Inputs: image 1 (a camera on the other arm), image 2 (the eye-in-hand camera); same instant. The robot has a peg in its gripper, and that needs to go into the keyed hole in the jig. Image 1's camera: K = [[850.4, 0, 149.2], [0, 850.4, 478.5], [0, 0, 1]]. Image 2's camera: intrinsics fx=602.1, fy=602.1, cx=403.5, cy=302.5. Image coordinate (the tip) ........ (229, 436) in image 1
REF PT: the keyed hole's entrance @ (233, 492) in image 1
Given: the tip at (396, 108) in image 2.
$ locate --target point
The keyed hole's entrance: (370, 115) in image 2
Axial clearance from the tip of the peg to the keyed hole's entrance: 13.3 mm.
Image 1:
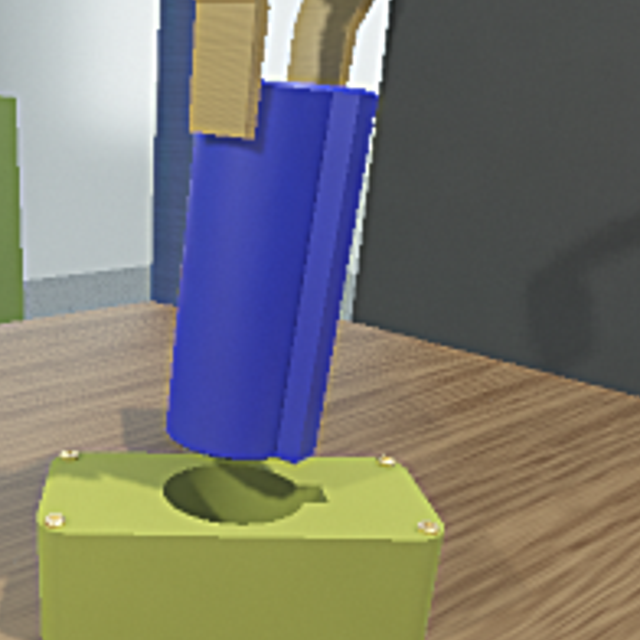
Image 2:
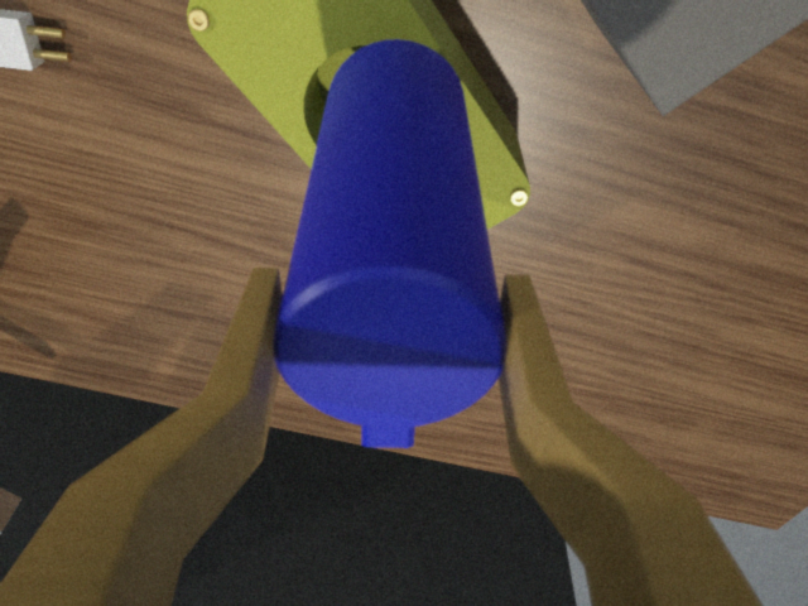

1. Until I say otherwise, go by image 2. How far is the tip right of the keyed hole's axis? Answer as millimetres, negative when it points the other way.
7.4
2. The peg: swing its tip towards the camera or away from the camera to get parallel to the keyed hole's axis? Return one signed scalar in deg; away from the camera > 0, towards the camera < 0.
2
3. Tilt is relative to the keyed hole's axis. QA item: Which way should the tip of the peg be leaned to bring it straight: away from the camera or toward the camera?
The tip should be leaned 2° away from the camera.
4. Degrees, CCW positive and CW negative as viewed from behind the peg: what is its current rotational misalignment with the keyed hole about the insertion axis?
-38°
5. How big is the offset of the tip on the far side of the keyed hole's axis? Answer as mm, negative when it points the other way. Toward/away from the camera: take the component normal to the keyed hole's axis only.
-9.1
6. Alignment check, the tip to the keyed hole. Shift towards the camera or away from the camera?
Away
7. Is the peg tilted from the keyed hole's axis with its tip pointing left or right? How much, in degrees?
Left, 3°
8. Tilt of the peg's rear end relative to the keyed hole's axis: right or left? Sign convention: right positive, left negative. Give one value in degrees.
3
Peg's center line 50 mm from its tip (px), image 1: (251, 272)
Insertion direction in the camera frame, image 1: [-0.02, 0.91, 0.41]
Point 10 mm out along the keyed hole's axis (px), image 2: (367, 128)
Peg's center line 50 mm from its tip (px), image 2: (394, 203)
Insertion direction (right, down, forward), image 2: [0.04, -0.64, 0.77]
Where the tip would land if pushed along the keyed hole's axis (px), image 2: (398, 91)
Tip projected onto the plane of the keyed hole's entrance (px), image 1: (227, 476)
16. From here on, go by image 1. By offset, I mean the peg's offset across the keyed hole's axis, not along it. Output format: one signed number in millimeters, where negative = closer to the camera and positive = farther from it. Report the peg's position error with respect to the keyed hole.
11.6
